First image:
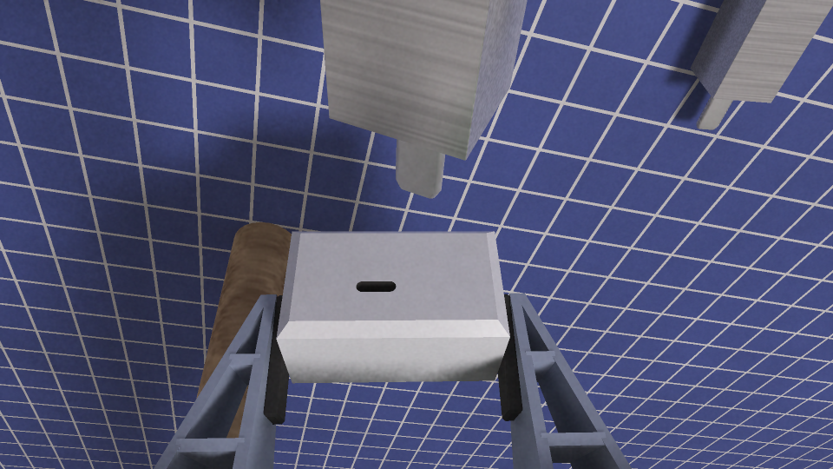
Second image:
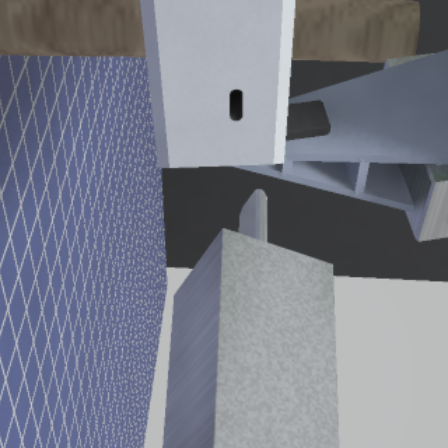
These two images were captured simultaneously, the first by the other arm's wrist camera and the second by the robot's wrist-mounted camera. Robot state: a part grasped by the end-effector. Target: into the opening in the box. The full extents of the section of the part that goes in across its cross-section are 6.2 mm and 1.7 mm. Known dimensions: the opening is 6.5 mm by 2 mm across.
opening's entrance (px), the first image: (376,286)
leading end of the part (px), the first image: (417,190)
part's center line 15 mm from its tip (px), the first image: (424,88)
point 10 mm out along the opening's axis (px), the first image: (374,249)
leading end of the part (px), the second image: (253,200)
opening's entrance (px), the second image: (236,105)
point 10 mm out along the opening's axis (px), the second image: (240,154)
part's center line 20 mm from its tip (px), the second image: (250,324)
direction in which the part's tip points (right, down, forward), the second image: [0.01, -0.87, 0.50]
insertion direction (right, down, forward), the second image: [-0.07, -0.88, 0.48]
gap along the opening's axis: 0.0239 m
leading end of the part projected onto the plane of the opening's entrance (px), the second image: (242,74)
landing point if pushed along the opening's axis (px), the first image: (412,290)
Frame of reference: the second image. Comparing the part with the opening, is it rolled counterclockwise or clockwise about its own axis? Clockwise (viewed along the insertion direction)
clockwise
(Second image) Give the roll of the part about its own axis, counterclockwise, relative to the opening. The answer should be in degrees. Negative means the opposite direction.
-25
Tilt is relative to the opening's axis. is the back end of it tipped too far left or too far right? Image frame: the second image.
left
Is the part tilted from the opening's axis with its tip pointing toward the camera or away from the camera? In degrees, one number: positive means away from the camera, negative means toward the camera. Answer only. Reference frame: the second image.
2
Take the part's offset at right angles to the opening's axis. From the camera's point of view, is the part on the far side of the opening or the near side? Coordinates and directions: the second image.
The near side
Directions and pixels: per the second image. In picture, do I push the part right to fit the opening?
No
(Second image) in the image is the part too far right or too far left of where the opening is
too far right
